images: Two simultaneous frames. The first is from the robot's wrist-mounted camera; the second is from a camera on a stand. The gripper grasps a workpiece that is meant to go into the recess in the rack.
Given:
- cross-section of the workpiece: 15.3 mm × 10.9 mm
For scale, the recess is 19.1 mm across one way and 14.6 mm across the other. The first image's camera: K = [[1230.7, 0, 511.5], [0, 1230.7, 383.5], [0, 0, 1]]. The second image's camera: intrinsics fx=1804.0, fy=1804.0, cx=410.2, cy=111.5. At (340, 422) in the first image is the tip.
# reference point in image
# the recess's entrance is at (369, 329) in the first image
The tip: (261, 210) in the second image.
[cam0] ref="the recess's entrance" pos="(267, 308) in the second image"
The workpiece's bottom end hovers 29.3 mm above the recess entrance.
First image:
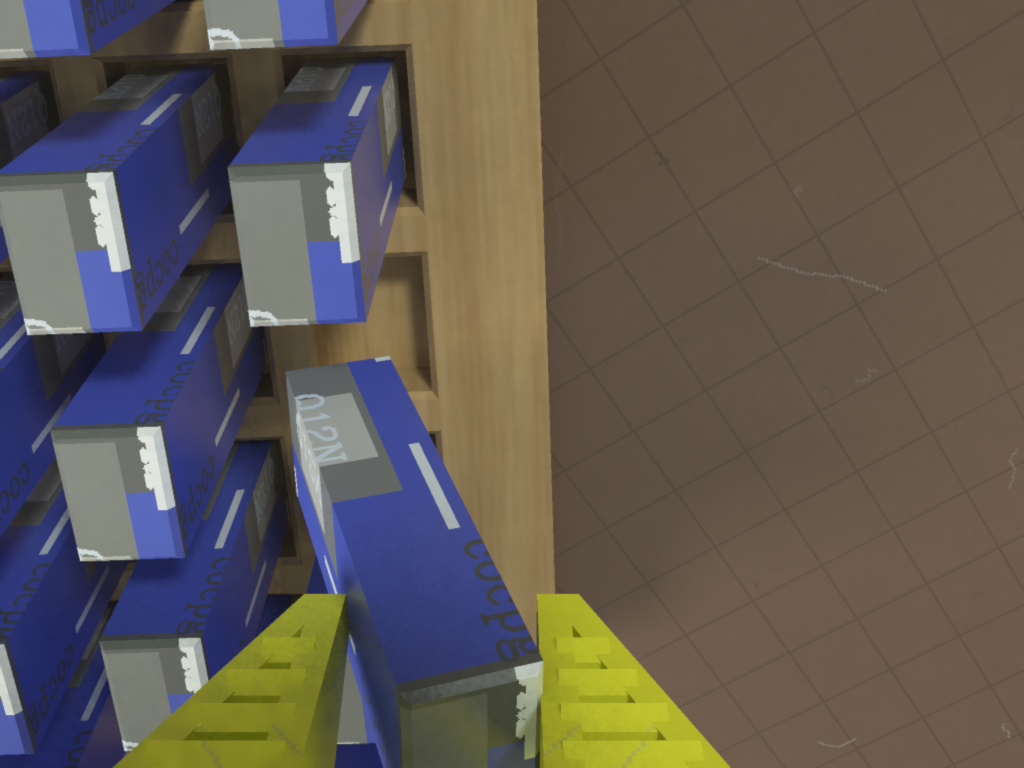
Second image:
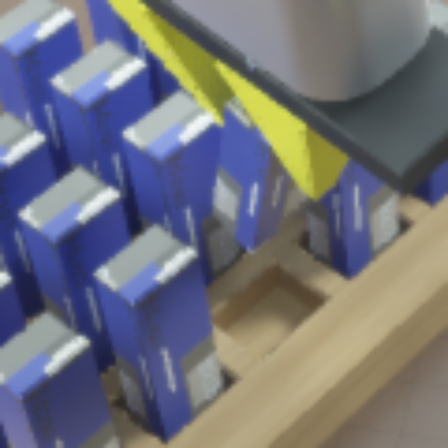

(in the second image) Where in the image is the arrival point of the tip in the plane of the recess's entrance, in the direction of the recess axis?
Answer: (274, 302)
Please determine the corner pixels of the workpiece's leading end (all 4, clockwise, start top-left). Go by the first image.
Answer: (291, 373), (381, 359), (386, 468), (301, 483)
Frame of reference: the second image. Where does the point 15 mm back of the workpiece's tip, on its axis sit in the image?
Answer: (267, 179)
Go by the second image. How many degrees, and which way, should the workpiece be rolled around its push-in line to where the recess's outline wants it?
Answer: 2° counterclockwise.
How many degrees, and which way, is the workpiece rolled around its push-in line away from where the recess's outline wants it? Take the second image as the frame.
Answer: 2° clockwise.
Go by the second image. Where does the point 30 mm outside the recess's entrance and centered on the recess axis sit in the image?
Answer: (253, 213)
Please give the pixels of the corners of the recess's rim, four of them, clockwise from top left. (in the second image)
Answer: (207, 317), (275, 260), (326, 298), (259, 357)
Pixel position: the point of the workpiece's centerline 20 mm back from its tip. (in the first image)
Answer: (384, 532)
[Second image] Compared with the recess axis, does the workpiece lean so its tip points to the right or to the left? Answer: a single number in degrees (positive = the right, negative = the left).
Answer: -7
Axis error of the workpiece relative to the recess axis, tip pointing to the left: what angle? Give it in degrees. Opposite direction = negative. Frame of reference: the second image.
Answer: +7
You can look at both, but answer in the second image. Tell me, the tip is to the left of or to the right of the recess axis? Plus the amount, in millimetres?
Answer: 1.6 mm right
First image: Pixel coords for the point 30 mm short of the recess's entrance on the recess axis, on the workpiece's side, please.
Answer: (340, 441)
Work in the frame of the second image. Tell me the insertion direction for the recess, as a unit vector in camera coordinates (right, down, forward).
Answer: [0.03, 0.67, 0.74]
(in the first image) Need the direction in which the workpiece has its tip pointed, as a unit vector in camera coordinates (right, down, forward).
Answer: [-0.32, -0.49, 0.81]
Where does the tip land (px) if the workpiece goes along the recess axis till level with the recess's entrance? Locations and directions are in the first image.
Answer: (369, 316)
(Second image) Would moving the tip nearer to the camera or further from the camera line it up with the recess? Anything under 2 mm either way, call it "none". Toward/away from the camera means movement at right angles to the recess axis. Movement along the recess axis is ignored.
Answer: none
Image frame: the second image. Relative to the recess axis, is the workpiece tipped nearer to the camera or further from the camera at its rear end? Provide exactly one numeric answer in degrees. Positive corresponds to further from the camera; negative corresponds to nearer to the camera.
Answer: -18
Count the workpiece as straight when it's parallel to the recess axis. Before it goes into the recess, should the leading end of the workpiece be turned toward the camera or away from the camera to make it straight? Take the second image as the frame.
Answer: toward
